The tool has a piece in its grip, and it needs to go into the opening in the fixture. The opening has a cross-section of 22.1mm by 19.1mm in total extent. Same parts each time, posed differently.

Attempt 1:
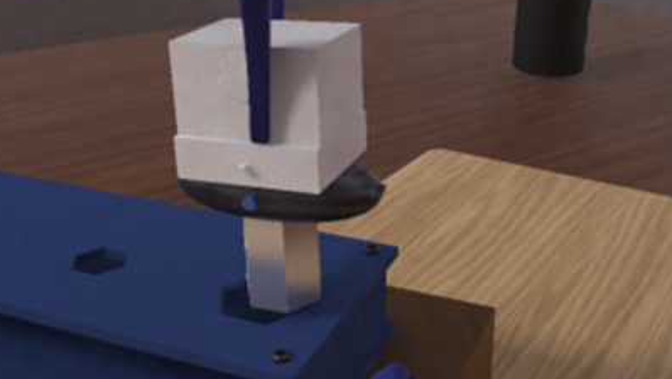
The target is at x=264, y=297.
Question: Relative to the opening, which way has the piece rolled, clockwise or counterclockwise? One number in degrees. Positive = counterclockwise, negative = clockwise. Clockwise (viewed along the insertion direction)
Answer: 2
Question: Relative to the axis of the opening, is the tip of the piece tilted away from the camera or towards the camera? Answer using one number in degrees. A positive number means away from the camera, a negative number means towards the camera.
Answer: -2
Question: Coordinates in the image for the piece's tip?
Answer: x=284, y=294
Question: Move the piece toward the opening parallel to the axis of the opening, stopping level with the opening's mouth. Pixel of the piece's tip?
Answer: x=284, y=301

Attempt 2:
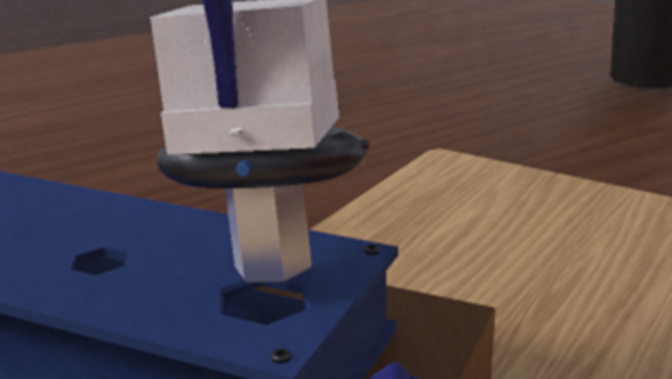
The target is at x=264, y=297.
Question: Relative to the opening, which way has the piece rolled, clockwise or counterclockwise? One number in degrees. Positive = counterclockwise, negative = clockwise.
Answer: 14
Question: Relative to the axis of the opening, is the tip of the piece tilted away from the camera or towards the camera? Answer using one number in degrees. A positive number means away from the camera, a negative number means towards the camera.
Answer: -8
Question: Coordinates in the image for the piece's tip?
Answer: x=273, y=269
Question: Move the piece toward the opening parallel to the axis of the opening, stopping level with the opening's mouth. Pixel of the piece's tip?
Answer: x=274, y=292

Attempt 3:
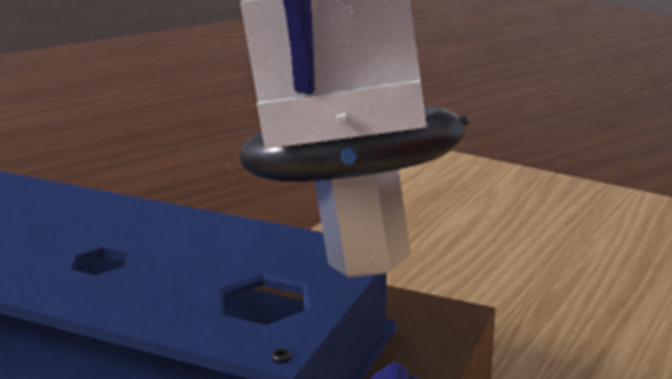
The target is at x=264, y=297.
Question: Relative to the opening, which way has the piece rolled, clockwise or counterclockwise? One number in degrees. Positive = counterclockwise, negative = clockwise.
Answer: 21
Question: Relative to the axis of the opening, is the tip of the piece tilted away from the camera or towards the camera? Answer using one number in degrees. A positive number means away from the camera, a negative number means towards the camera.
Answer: -6
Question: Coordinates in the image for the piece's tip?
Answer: x=369, y=261
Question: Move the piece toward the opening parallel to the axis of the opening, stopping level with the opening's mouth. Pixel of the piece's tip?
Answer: x=369, y=311

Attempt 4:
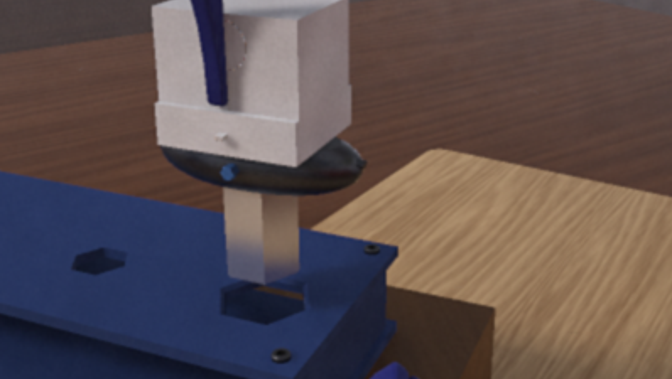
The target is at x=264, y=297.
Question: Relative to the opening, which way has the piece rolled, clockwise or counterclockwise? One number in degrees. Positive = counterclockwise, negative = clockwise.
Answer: 0
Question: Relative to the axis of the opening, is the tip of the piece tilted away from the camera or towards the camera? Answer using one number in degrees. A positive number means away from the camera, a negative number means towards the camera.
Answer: 0
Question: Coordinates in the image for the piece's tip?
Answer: x=263, y=265
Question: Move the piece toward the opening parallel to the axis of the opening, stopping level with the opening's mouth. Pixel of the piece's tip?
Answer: x=264, y=297

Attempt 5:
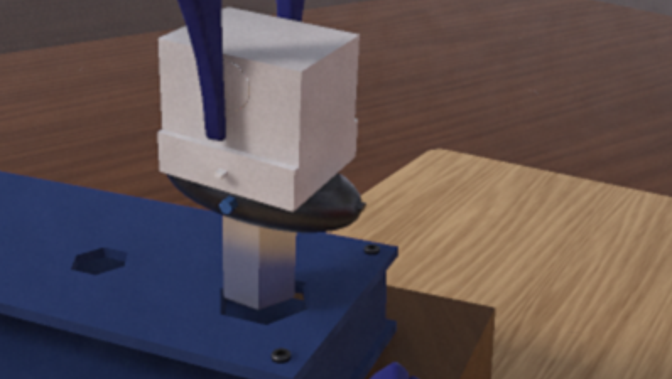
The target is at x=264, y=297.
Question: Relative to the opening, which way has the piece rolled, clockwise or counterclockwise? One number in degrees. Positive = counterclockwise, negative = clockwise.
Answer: -3
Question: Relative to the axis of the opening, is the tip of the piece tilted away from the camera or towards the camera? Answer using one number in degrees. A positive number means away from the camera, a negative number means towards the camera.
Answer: 6
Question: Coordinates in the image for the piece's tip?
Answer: x=259, y=286
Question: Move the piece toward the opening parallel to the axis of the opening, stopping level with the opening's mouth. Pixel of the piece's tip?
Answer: x=260, y=296

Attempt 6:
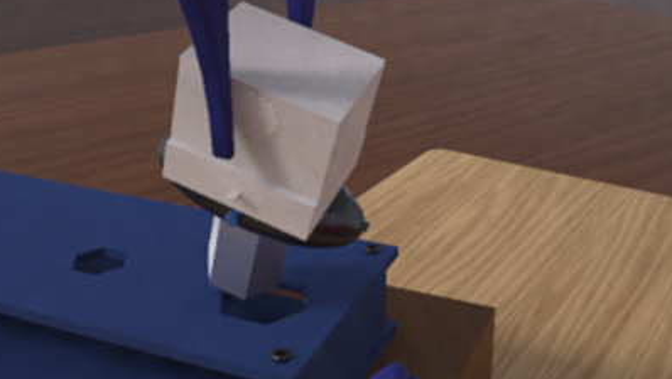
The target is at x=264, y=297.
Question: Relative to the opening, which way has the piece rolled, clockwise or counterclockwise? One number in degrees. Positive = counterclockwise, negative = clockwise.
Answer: 3
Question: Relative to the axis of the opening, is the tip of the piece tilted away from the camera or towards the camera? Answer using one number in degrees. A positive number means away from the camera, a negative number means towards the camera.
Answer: 20
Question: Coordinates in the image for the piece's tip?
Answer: x=242, y=271
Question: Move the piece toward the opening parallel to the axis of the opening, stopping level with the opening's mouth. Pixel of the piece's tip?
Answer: x=243, y=291

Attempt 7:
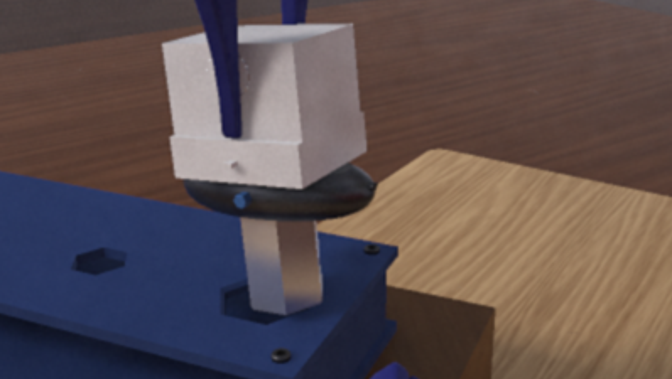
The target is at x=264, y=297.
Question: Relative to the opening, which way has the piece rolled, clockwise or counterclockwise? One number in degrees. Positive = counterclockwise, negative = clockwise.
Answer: -5
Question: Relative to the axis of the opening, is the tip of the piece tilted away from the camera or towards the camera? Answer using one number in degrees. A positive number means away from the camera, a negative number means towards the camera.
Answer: -6
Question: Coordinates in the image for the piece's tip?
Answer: x=287, y=298
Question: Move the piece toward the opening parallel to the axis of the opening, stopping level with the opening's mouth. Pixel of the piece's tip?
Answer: x=288, y=302
